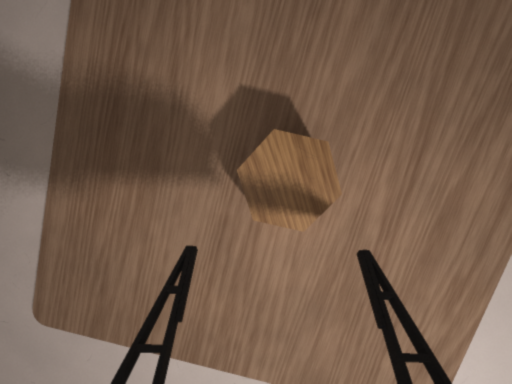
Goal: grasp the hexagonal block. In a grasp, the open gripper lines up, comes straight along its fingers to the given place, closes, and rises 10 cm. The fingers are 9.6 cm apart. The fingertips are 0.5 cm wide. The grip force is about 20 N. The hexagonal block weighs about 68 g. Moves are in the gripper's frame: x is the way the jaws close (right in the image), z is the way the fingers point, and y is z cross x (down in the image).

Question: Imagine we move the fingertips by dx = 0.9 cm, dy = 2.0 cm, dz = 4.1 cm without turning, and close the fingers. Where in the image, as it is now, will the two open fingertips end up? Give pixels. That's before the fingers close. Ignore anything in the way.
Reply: [223, 212] and [346, 215]

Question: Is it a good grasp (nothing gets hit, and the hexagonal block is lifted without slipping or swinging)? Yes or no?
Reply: No
